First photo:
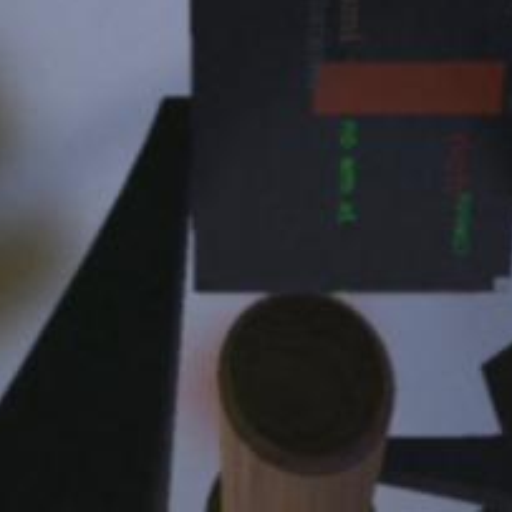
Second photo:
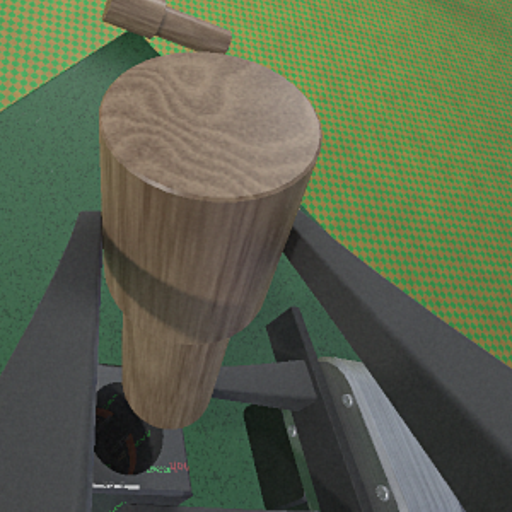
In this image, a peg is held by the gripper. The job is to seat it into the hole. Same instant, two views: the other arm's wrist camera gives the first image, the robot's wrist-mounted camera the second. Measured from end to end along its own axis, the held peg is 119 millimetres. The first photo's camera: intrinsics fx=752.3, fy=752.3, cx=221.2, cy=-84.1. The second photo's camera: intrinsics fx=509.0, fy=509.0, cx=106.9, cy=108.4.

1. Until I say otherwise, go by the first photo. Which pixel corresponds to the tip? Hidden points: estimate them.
[306, 367]
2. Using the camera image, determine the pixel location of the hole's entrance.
[332, 195]
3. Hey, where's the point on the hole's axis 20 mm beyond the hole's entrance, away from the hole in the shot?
[329, 302]
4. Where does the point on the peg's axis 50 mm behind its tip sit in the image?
[294, 492]
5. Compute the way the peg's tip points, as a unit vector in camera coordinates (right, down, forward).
[-0.02, -0.83, -0.55]
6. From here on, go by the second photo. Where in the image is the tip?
[166, 381]
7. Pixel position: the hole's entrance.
[125, 425]
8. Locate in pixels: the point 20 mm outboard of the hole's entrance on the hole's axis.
[147, 404]
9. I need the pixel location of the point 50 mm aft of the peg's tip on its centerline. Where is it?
[177, 306]
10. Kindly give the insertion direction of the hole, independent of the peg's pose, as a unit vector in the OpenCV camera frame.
[-0.34, 0.73, 0.60]
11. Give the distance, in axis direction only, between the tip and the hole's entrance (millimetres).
29.6 mm
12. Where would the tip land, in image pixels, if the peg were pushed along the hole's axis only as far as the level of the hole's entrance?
[133, 414]
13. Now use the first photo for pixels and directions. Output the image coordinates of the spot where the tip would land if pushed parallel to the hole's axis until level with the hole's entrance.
[310, 208]
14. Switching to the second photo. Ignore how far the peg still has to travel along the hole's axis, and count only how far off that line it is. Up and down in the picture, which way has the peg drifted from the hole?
Up
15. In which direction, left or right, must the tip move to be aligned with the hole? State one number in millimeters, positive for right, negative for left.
-3.2
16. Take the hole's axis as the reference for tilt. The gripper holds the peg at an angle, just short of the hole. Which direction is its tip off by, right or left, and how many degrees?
Right, 21 degrees
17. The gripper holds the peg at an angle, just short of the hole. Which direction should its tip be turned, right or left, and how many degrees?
Left, 21 degrees
